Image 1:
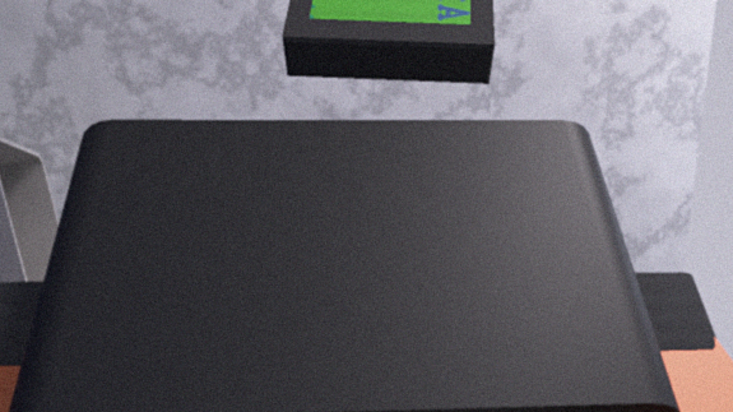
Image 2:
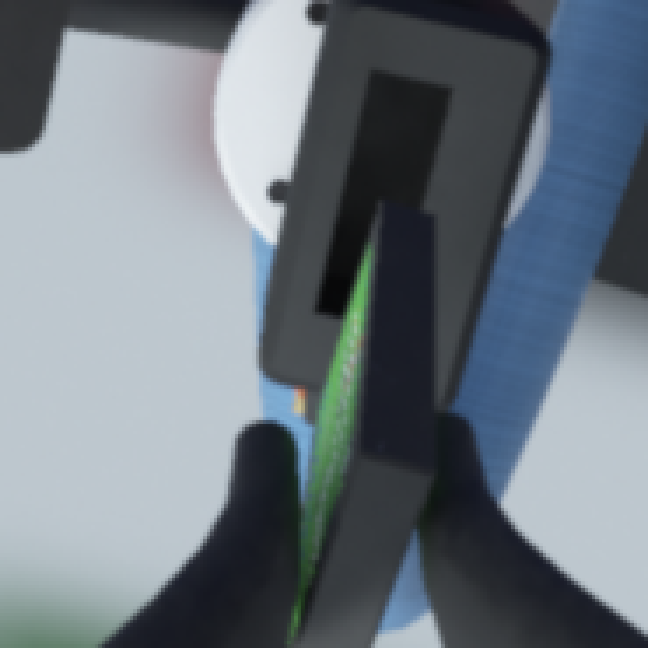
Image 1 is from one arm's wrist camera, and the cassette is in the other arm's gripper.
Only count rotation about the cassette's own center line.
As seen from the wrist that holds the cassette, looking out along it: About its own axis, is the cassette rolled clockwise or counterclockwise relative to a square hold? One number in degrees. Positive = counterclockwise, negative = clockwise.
-18.4
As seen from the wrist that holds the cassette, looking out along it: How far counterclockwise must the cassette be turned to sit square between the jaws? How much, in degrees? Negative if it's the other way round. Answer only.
+18.4
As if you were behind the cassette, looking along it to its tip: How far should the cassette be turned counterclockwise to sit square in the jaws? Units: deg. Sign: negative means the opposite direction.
+18.4
